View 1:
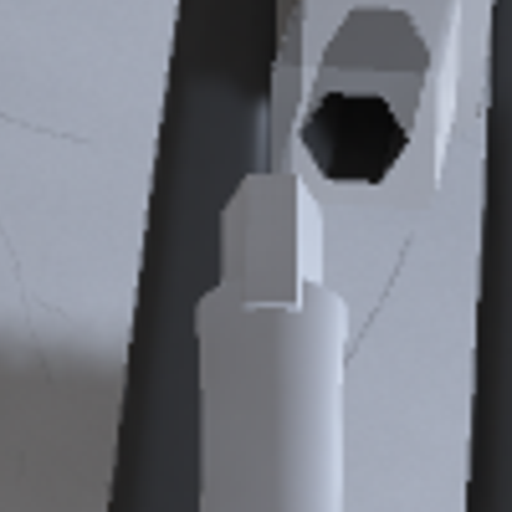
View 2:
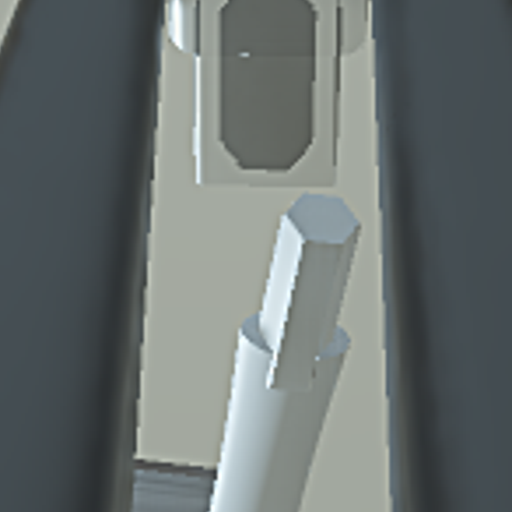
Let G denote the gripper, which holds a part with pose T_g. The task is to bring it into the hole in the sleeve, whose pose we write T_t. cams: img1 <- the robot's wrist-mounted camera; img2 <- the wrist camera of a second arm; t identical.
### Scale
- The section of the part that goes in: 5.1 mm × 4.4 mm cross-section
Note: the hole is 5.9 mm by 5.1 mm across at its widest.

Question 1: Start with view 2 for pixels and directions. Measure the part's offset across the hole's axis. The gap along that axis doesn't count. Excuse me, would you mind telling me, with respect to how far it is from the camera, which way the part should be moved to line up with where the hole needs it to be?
Farther from the camera
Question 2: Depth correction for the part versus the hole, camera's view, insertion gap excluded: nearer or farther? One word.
farther
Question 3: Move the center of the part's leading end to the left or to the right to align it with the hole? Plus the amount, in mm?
Left, 3.7 mm
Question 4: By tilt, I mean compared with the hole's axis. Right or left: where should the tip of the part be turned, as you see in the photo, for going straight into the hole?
left
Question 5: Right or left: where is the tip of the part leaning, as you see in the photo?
right
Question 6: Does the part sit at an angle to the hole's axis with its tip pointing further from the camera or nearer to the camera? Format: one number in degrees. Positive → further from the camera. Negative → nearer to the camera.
0.4
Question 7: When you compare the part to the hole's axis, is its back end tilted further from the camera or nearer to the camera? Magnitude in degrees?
Nearer, 0.4 degrees
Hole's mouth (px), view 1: (353, 138)
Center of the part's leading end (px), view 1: (272, 208)
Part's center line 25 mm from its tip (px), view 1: (270, 468)
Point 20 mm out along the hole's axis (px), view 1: (300, 326)
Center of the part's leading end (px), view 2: (322, 218)
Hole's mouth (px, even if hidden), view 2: (266, 141)
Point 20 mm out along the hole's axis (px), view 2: (263, 358)
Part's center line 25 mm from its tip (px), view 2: (263, 473)
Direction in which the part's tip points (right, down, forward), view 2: [0.14, -0.81, -0.57]
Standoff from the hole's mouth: 4.5 mm
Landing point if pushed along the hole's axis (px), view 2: (324, 166)
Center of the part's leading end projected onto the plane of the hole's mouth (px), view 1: (284, 169)
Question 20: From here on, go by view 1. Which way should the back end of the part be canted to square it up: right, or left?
It should be canted left.
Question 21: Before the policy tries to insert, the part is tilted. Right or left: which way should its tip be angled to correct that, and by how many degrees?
Right, 8.0 degrees
